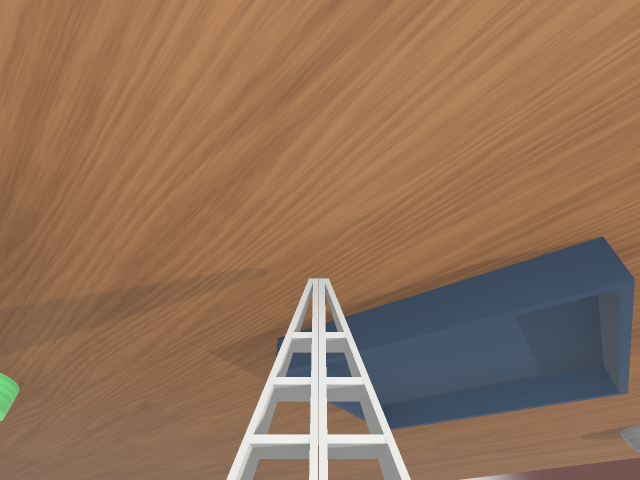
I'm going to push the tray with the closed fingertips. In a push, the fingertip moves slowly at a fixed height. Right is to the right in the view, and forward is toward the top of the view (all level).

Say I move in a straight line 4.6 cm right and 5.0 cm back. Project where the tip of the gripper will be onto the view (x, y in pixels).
(418, 344)

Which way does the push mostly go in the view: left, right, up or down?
right

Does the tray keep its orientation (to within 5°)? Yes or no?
Yes

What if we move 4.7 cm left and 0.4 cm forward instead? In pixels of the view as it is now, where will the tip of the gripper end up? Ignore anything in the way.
(182, 275)

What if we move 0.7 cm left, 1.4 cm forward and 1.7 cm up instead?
(296, 303)

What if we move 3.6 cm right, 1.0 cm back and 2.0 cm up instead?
(426, 349)

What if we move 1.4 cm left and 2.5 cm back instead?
(286, 317)

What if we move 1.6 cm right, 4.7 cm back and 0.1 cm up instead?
(354, 344)

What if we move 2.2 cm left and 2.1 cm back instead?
(263, 313)

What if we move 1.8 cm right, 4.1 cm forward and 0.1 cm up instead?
(385, 196)
